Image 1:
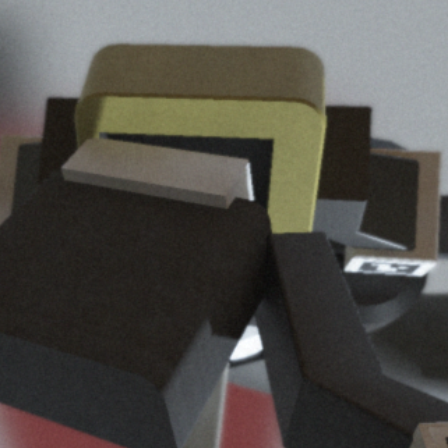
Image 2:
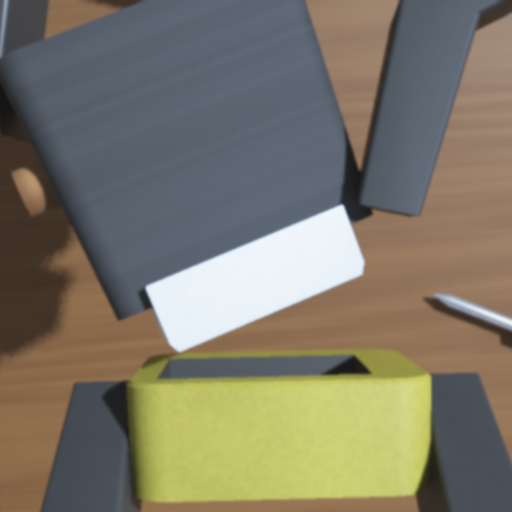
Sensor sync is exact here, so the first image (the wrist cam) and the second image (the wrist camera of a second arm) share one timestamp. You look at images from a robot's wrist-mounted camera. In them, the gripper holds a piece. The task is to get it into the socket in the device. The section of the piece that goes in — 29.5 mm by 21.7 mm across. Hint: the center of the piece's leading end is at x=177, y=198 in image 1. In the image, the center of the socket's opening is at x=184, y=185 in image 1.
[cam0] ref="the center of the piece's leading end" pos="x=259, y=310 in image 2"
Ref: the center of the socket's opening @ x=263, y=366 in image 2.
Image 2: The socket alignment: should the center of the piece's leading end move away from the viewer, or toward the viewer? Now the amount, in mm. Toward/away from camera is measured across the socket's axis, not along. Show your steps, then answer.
Image 2: leading end at x=259, y=310, socket at x=263, y=366
Image 1: leading end at x=177, y=198, socket at x=184, y=185
Let g be the gap along the axis, d the offset away from image 2's camera, and s the offset to the right in image 2
s ≈ -0.4 mm
In image 2 it looks 8.4 mm out along the axis: 0.99 g + 0.14 d = 8.4
In image 1 it looks 2.3 mm out along the axis: 0.64 g - 0.76 d - 0.08 s = 2.3
Solving: g = 8.0 mm, d = 3.7 mm
=> 3.7 mm toward
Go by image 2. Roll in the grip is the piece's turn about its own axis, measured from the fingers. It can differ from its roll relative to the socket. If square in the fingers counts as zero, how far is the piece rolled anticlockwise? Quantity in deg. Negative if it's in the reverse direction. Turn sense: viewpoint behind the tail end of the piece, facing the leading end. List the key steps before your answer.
Across its leading end, its midline runs from x=174, y=346 to x=343, y=274
Square in the fingers, that would run from x=175, y=343 to x=346, y=275
So it's rolled about 14° anticlockwise
=> 14
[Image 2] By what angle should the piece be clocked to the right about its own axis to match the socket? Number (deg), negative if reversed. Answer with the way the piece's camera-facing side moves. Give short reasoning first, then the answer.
Across its leading end, its midline runs from x=174, y=346 to x=343, y=274
Matched to the socket, that would run from x=174, y=345 to x=345, y=275
So it's rolled about 9° to the right
=> -9
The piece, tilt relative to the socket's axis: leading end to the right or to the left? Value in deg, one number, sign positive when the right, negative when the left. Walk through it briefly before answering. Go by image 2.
Leading end at x=259, y=310
30 mm back along its center line: x=181, y=116
If it were straight, that would be at x=254, y=101
The difference has a component of 73.9 px to the left
At about 6.93 px/mm, that's 73.9 / 6.93 = 10.7 mm
Its tail end leans asin(10.7 / 30) = 21° that way, so its leading end points to the right
=> 21
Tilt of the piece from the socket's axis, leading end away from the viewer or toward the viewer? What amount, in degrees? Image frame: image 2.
1 degree away
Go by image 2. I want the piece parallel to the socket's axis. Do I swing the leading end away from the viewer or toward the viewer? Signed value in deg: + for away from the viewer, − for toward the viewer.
-1
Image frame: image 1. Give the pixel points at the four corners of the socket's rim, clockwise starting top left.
x=98, y=132, x=274, y=138, x=265, y=235, x=106, y=226
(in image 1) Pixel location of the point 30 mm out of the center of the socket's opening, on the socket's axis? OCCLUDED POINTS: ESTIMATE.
x=165, y=307
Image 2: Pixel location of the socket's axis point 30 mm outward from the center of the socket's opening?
x=259, y=156
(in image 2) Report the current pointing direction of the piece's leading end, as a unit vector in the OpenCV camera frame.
[0.37, 0.90, 0.21]
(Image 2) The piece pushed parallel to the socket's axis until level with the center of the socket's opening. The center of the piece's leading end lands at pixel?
x=260, y=362
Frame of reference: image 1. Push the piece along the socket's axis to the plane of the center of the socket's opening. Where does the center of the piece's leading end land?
x=182, y=168
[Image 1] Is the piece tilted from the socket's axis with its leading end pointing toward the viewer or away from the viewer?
Toward
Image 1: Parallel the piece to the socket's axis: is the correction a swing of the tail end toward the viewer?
Yes
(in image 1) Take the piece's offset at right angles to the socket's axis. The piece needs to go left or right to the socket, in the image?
Right
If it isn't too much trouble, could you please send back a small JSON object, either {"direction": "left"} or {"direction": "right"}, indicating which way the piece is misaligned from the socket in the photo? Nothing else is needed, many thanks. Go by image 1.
{"direction": "left"}
